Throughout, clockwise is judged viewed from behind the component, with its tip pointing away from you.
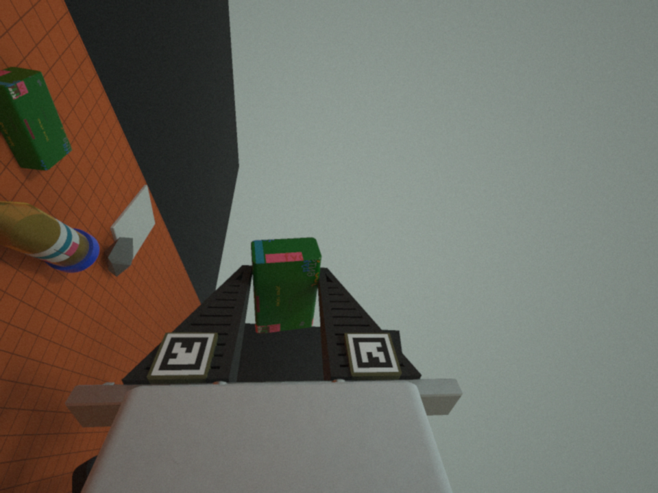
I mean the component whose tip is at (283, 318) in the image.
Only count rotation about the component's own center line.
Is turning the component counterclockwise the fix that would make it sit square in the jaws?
No

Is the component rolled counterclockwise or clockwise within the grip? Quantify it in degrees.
Counterclockwise, 9°
